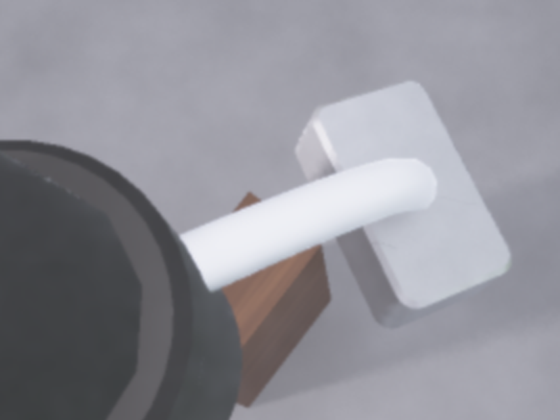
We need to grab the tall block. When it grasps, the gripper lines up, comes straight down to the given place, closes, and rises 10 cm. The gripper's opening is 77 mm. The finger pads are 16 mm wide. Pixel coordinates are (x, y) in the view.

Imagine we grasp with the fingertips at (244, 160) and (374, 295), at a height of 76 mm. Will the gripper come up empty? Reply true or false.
true
